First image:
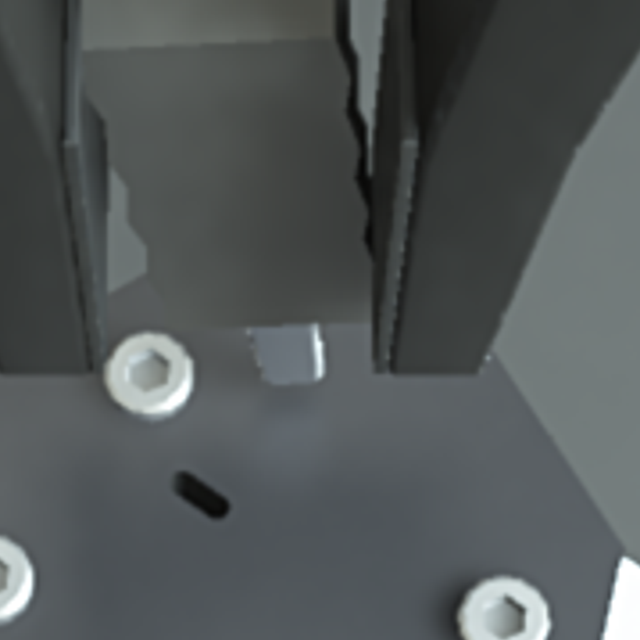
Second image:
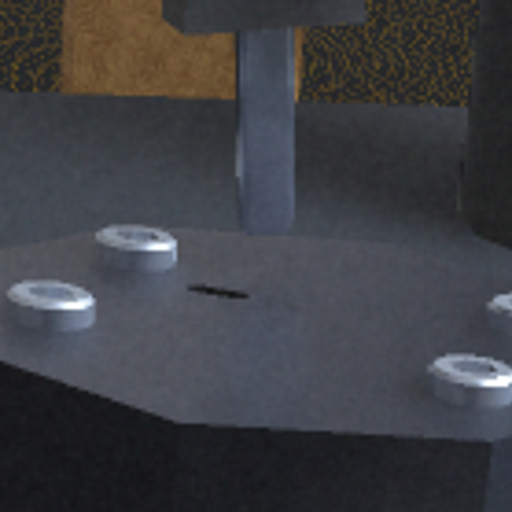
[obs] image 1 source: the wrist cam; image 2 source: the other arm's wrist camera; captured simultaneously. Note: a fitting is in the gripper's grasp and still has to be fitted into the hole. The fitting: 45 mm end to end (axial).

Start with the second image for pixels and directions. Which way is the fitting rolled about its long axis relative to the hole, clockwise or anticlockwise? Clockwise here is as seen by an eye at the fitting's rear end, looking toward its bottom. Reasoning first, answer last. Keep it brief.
Across its bottom, its midline runs from [245, 234] to [287, 230]
Matched to the hole, that would run from [245, 230] to [287, 235]
So it's rolled about 36° anticlockwise
=> anticlockwise
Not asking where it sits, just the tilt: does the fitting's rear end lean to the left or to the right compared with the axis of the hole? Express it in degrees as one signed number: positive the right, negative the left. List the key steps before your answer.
Bottom at [266, 232]
10 mm back along its center line: [264, 75]
If it were straight, that would be at [278, 74]
The difference has a component of 14.0 px to the left
At about 15.92 px/mm, that's 14.0 / 15.92 = 0.9 mm
Its rear end leans asin(0.9 / 10) = 5° that way, so its bottom points to the right
=> -5
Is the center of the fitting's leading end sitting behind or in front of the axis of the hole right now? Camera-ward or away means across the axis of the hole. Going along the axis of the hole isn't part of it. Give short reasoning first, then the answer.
The second image: bottom at [266, 232], hole at [217, 291]
The first image: bottom at [293, 375], hole at [199, 495]
Let g be the gap along the axis, d the offset away from the second image's camera, and s the offset to the right in the second image
s ≈ 2.8 mm
In the second image it looks 4.0 mm out along the axis: 0.97 g + 0.26 d = 4.0
In the first image it looks 6.8 mm out along the axis: 0.34 g + 0.87 d - 0.37 s = 6.8
Solving: g = 1.9 mm, d = 8.3 mm
=> behind
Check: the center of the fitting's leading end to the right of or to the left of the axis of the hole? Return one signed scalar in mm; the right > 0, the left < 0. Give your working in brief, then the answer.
Bottom at [266, 232], hole at [217, 291]
Gap along the axis ≈ 1.9 mm
Pushed straight in, it lands at [264, 262]
Its miss has a component of 44.5 px to the right
Scale that way ≈ 15.74 px/mm
Offset = 44.5 / 15.74 = 2.8 mm
=> 2.8
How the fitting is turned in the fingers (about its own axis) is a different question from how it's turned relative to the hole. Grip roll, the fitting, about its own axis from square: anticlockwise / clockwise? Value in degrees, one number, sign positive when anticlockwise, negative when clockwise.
0
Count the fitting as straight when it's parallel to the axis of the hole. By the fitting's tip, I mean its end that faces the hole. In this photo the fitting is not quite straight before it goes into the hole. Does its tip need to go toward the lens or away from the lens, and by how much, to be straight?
Toward the lens, 3°
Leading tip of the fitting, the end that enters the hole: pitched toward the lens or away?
Away
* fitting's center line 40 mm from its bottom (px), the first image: [220, 53]
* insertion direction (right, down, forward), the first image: [0.00, 0.24, 0.97]
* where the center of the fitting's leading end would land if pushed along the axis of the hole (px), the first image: [292, 388]
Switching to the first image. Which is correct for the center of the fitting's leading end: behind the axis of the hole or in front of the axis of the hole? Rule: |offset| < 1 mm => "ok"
behind
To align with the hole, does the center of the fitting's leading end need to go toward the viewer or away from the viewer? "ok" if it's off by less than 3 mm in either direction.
toward
